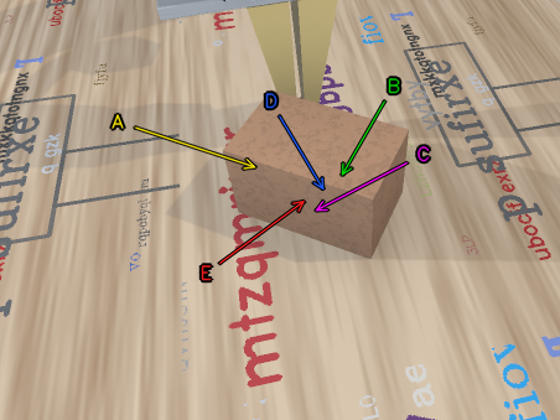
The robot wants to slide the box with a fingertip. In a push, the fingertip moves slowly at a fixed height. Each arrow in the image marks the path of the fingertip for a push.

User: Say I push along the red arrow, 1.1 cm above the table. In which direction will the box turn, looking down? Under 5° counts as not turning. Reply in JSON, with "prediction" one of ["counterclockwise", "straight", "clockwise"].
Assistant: {"prediction": "straight"}
